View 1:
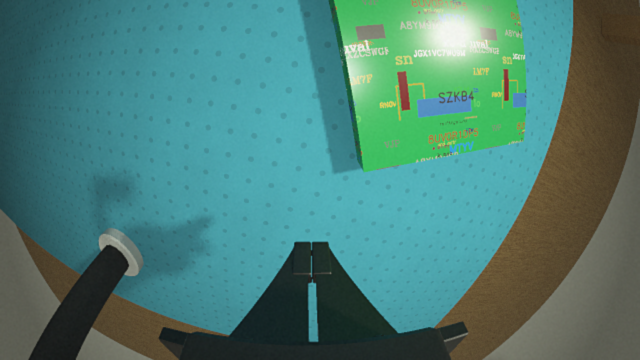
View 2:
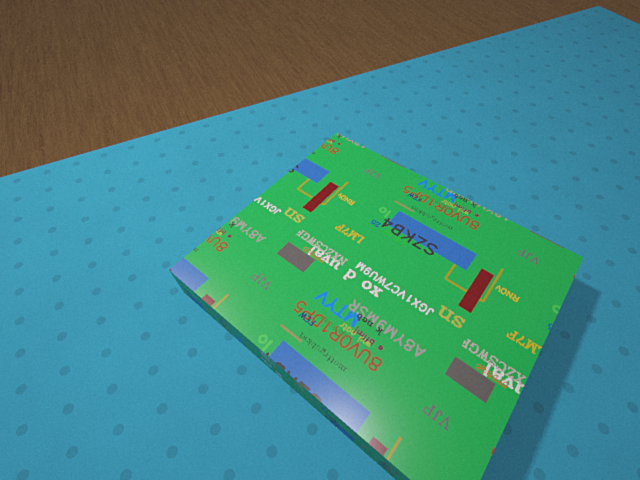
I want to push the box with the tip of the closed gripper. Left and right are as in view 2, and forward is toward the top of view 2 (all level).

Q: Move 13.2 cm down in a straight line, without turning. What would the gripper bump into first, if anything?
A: The table
